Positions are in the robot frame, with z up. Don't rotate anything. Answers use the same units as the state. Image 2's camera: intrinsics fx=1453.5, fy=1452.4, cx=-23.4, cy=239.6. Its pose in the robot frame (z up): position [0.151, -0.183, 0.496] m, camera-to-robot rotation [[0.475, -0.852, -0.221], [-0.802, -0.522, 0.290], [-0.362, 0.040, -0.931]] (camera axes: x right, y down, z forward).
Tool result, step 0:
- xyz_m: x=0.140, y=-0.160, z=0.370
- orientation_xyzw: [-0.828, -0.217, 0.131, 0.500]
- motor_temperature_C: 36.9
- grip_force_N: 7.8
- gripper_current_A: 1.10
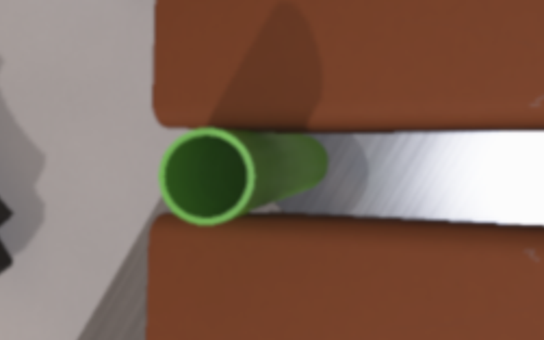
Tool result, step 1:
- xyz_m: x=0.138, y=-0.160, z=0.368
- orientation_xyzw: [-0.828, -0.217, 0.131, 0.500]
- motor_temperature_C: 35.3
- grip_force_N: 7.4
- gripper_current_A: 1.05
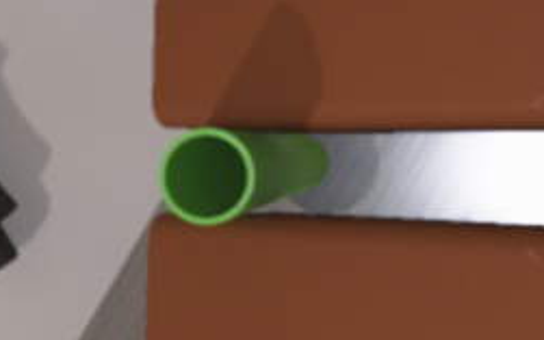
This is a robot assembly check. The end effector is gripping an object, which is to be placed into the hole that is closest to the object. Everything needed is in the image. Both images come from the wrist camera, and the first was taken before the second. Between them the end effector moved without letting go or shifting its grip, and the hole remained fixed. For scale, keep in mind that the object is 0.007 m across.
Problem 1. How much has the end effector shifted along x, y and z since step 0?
x=-0.002, y=0.000, z=-0.002
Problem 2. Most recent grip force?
7.4 N
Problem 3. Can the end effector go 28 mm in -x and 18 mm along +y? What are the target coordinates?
x=0.110, y=-0.142, z=0.368
